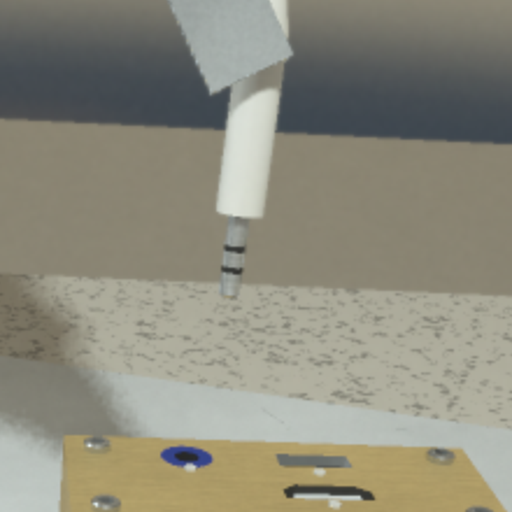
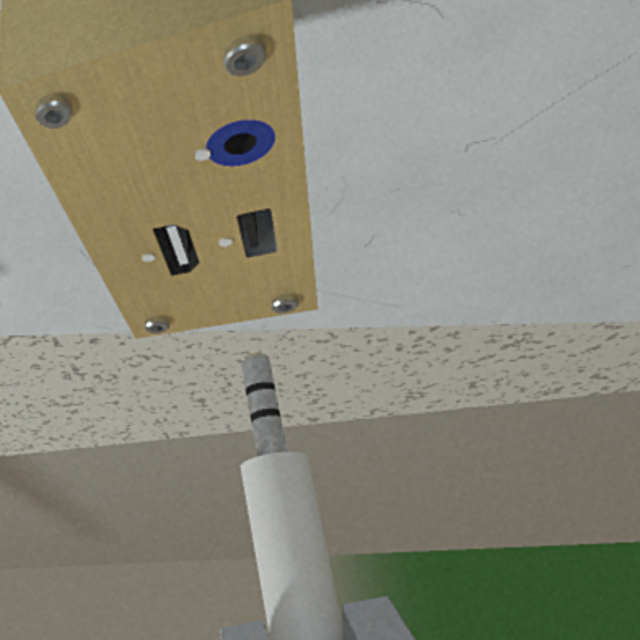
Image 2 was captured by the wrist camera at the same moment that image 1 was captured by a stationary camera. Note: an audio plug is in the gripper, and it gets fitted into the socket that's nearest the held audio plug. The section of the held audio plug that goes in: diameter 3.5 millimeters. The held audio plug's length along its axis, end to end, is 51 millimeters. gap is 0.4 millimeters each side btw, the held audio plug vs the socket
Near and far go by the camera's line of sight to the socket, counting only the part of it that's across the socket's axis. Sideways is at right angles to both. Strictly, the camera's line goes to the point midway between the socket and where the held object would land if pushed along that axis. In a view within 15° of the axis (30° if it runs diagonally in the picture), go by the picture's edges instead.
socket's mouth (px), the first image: [186, 456]
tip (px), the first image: [228, 296]
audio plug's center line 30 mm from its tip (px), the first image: [252, 114]
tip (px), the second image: [254, 356]
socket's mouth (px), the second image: [240, 143]
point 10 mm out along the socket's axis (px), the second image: [245, 206]
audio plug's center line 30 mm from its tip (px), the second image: [298, 595]
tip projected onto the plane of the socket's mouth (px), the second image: [237, 166]
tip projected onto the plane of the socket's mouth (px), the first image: [213, 460]
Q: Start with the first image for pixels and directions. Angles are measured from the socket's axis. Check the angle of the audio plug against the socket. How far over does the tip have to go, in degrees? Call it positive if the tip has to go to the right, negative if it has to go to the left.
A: +2°
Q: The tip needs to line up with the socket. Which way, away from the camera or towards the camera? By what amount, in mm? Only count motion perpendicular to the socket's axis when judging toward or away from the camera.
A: away, 0.2 mm
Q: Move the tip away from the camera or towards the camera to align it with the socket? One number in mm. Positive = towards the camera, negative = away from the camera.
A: -0.2
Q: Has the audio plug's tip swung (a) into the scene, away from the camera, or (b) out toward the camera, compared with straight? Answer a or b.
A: b
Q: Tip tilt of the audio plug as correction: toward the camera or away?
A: As correction, the tip should be tilted 5° away from the camera.
